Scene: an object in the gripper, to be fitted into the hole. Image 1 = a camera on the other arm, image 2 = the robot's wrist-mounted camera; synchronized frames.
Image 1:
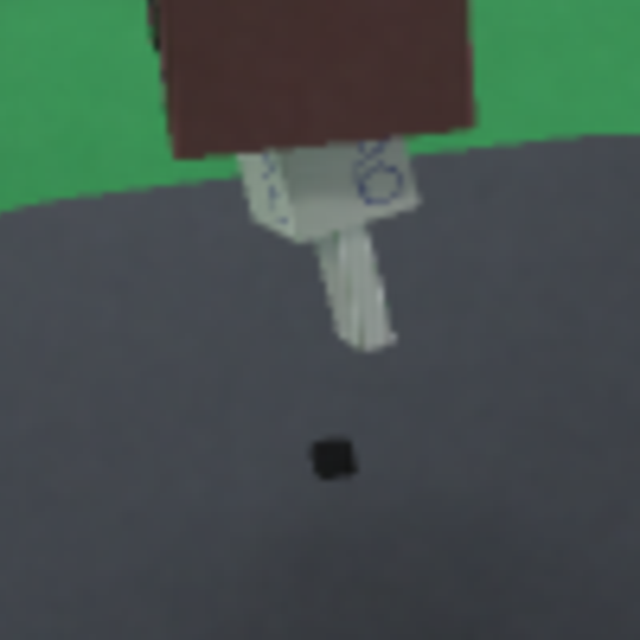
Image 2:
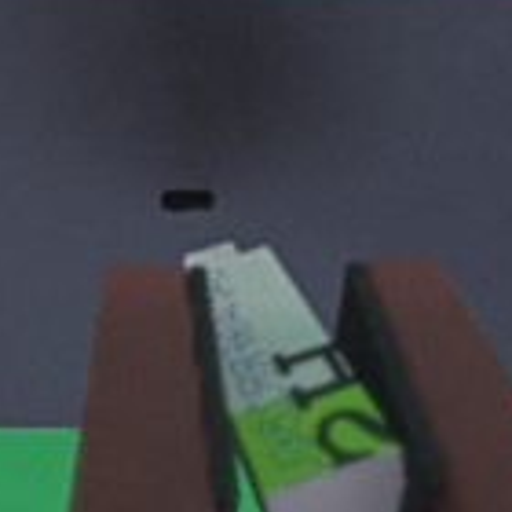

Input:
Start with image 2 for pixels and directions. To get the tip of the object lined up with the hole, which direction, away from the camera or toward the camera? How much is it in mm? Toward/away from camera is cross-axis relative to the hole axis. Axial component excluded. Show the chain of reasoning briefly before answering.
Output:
Image 2: tip at (209, 257), hole at (187, 200)
Image 1: tip at (366, 338), hole at (333, 458)
Let g be the gap along the axis, d the offset away from image 2's camera, and s the offset to the right in image 2
s ≈ 1.1 mm
In image 2 it looks 5.0 mm out along the axis: 0.51 g + 0.86 d - 0.01 s = 5.0
In image 1 it looks 5.8 mm out along the axis: 0.91 g + 0.1 d + 0.41 s = 5.8
Solving: g = 5.6 mm, d = 2.5 mm
Answer: Toward, 2.5 mm

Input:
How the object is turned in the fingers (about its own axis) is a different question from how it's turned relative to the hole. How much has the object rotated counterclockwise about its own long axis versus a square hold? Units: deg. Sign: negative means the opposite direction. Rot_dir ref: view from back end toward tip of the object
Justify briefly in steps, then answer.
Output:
Across its tip, its midline runs from (185, 265) to (234, 249)
Square in the fingers, that would run from (184, 259) to (235, 255)
So it's rolled about 15° counterclockwise
Answer: 15

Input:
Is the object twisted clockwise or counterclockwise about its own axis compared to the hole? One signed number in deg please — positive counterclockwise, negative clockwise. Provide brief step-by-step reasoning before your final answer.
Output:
Across its tip, its midline runs from (185, 265) to (234, 249)
Matched to the hole, that would run from (184, 259) to (235, 255)
So it's rolled about 14° counterclockwise
Answer: 14

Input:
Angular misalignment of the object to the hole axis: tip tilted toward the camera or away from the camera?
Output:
Away

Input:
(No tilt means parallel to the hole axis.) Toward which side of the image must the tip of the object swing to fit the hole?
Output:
Right

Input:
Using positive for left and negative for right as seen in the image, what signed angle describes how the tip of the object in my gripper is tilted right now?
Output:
8°

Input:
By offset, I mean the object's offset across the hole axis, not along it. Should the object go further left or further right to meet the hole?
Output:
left

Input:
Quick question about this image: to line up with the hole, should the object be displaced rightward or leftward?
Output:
It should be displaced leftward.
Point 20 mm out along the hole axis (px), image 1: (294, 80)
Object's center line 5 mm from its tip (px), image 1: (343, 244)
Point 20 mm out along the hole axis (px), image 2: (208, 344)
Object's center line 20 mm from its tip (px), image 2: (278, 390)
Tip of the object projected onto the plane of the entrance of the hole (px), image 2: (204, 223)
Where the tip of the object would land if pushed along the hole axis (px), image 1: (375, 440)

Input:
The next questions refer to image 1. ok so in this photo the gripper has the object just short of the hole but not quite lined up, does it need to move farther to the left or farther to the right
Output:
farther to the left

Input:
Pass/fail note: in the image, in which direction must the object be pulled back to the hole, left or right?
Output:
Left
